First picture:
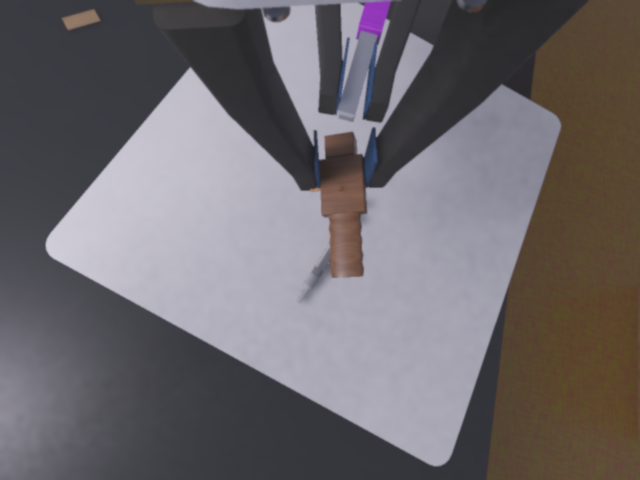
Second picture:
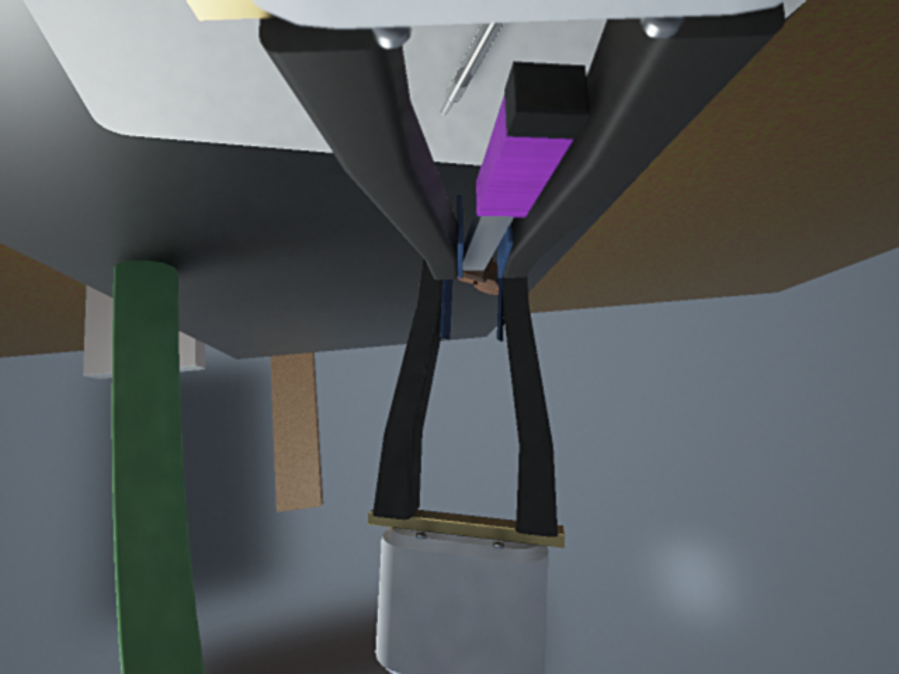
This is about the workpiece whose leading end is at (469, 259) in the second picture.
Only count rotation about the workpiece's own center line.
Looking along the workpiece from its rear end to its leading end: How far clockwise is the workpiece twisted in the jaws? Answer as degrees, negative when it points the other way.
-14
